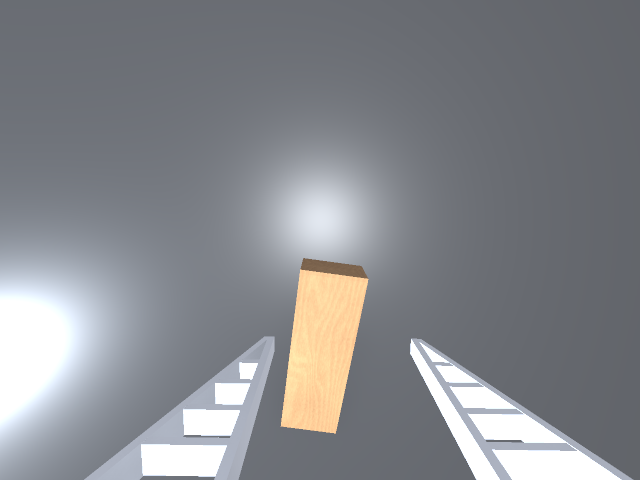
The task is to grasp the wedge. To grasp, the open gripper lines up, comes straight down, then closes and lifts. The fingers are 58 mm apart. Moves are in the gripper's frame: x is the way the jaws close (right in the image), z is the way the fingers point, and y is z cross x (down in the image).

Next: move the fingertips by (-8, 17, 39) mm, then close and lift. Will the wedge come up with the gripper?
No.

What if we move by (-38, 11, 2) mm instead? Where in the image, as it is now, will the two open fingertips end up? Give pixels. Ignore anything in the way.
(188, 364) and (321, 366)

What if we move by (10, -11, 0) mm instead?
(296, 319) and (434, 321)

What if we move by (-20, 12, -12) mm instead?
(219, 384) and (366, 387)

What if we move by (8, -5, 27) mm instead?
(296, 310) and (412, 312)

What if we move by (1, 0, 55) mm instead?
(288, 303) and (388, 304)

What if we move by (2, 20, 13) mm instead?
(282, 371) and (405, 373)

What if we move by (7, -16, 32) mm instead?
(296, 288) and (410, 289)

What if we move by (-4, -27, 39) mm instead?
(275, 262) and (385, 264)
